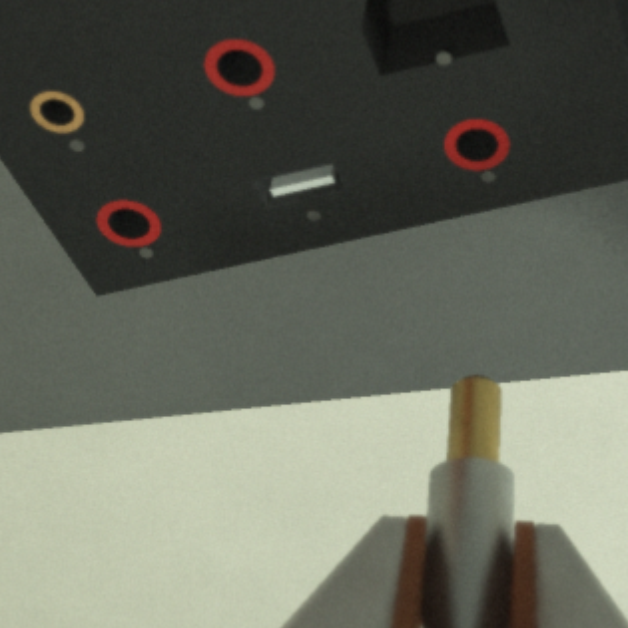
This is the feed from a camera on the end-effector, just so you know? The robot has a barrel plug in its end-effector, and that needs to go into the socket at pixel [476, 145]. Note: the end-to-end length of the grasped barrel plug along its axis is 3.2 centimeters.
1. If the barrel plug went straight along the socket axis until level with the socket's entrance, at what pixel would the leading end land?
[478, 98]
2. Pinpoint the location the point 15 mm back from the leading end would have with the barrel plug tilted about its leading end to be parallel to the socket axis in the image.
[475, 499]
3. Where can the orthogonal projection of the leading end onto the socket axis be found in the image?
[474, 433]
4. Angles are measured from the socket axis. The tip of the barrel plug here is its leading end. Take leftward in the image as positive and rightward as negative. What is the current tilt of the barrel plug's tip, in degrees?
-2.0°
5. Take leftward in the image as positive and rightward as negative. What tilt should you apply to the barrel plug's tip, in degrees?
2.0°
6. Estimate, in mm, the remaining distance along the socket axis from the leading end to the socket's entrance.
52.0 mm
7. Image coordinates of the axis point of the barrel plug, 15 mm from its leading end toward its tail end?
[470, 513]
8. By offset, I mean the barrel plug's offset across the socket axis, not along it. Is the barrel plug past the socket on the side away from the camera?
No
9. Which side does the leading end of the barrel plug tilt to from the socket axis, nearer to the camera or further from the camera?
Nearer
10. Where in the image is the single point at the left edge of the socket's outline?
[455, 144]
